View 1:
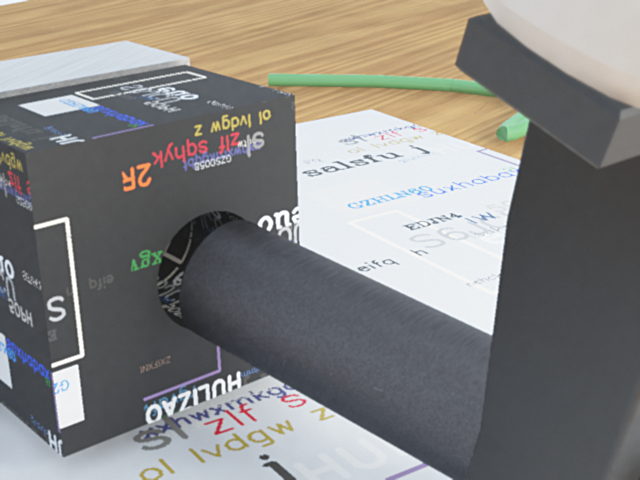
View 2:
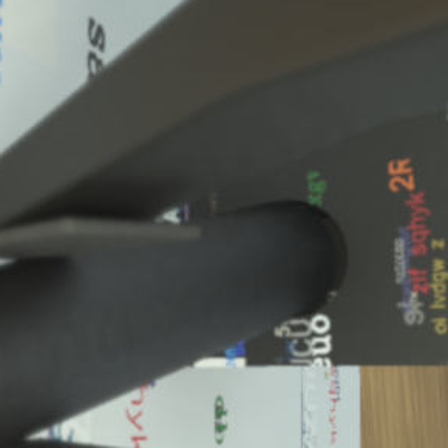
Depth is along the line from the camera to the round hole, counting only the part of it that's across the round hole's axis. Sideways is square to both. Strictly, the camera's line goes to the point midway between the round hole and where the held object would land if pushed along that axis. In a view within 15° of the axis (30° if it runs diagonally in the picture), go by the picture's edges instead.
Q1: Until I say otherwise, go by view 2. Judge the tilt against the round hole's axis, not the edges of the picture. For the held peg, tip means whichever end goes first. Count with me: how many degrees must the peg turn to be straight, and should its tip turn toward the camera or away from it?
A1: 6 degrees, away from the camera.
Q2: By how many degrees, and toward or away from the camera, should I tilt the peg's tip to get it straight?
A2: 6 degrees, away from the camera.
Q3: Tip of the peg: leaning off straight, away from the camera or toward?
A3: Toward
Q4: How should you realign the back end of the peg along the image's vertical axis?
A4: Tilt it up
